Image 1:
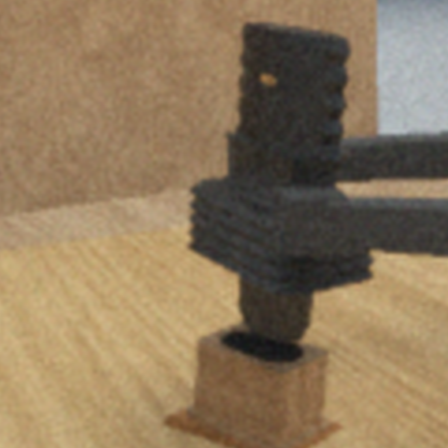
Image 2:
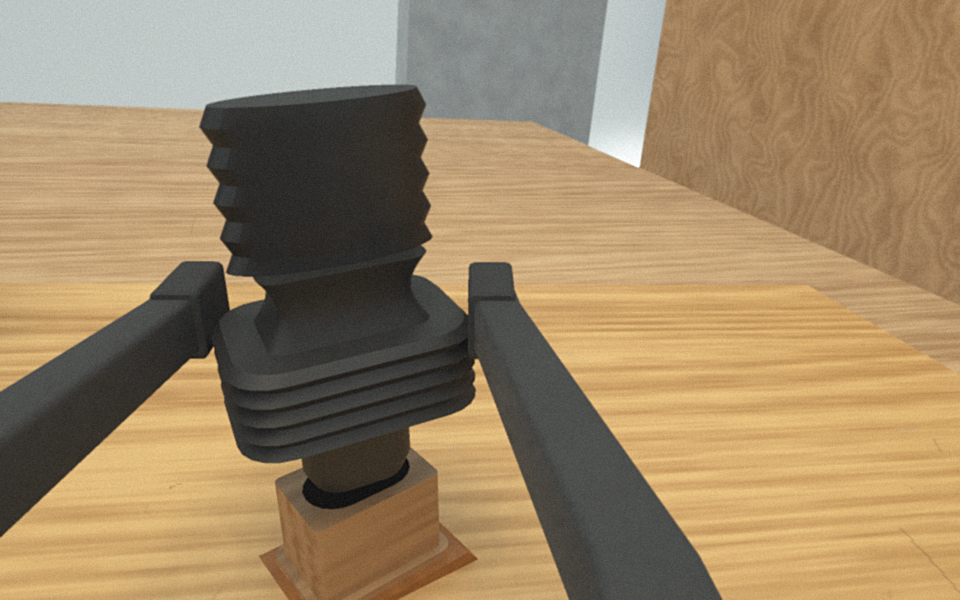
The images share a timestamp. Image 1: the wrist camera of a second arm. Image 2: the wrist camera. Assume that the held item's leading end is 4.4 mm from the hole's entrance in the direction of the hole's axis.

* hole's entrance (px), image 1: (261, 345)
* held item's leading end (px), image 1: (273, 328)
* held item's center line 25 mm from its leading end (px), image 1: (279, 240)
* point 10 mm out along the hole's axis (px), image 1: (263, 311)
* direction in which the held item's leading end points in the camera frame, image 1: [-0.05, 0.93, 0.37]
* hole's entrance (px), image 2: (357, 476)
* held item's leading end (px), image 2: (359, 469)
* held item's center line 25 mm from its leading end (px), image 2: (347, 370)
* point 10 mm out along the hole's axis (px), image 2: (354, 439)
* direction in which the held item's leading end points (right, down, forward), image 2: [0.01, 0.90, 0.43]
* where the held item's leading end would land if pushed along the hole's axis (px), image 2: (360, 485)
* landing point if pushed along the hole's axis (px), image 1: (272, 343)
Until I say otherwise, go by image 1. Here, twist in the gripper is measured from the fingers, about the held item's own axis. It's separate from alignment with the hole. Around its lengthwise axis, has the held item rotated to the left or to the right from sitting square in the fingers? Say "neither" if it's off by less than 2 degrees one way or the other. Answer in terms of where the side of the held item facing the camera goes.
right
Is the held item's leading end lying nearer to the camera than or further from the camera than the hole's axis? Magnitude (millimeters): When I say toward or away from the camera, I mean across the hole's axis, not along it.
further, 1.8 mm
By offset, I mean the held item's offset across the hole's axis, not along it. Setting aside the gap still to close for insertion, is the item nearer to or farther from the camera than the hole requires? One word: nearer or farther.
farther
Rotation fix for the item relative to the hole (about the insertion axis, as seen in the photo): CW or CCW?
CCW
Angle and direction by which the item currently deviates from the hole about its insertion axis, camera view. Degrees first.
12° clockwise
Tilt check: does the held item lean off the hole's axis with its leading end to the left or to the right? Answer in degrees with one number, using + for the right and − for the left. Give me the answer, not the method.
-1
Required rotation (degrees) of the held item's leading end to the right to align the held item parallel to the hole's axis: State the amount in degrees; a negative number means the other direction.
1
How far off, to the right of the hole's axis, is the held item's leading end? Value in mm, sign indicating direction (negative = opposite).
2.7
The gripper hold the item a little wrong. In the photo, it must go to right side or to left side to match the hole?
Left side
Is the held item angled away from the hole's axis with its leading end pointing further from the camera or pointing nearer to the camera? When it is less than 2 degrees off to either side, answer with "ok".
ok
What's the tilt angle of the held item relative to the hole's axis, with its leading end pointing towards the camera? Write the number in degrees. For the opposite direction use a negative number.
-1
